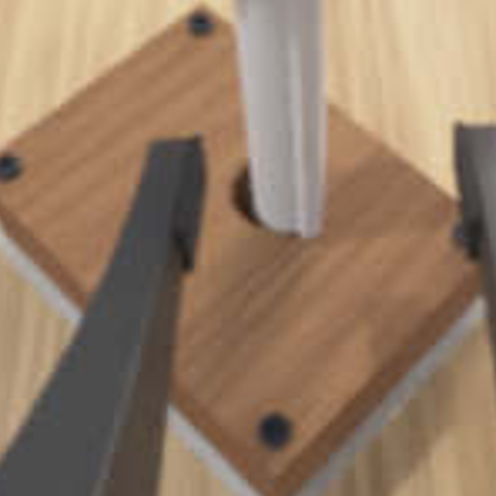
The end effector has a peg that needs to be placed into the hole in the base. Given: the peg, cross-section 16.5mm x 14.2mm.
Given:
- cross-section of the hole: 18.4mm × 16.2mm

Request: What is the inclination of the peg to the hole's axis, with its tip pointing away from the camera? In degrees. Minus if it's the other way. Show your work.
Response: Tip at [290, 201]
50 mm back along its center line: [280, 33]
If it were straight, that would be at [287, 47]
The difference has a component of 14.0 px away from the camera
At about 4.79 px/mm, that's 14.0 / 4.79 = 2.9 mm
Its back end leans asin(2.9 / 50) = 3° that way, so its tip points towards the camera
Answer: -3

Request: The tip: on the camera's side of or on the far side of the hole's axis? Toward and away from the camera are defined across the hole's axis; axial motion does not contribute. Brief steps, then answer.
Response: Tip at [290, 201], hole at [269, 190]
Gap along the axis ≈ 2.9 mm
Pushed straight in, it lands at [290, 208]
Its miss has a component of 18.8 px towards the camera
Scale that way ≈ 4.22 px/mm
Offset = 18.8 / 4.22 = 4.5 mm
Answer: Camera's side

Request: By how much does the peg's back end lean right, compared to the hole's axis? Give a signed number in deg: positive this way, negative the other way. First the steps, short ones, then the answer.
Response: Tip at [290, 201]
50 mm back along its center line: [280, 33]
If it were straight, that would be at [287, 47]
The difference has a component of 6.4 px left
At about 6.17 px/mm, that's 6.4 / 6.17 = 1.0 mm
Its back end leans asin(1.0 / 50) = 1° that way, so its tip points right
Answer: -1

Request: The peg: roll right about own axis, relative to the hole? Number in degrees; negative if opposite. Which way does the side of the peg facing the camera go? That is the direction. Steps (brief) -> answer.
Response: Across its tip, its midline runs from [259, 216] to [320, 187]
Matched to the hole, that would run from [265, 223] to [314, 180]
So it's rolled about 16° left
Answer: -16

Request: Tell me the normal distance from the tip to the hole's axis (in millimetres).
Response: 6.2
